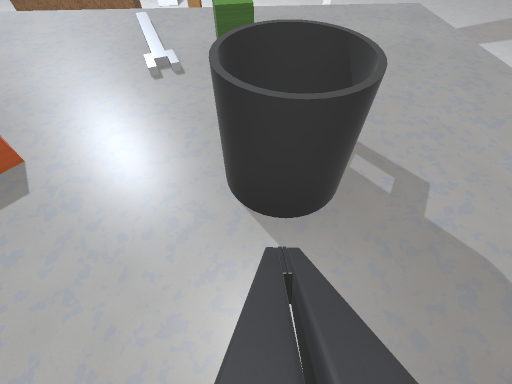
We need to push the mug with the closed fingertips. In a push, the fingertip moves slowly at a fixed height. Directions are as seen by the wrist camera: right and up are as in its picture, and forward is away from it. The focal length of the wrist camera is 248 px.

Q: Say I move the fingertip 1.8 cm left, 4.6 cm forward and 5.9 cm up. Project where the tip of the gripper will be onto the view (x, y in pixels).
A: (243, 140)

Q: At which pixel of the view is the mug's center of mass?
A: (290, 126)

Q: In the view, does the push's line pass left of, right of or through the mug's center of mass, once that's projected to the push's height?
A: Left of it

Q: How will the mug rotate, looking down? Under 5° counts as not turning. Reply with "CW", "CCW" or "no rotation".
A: CW
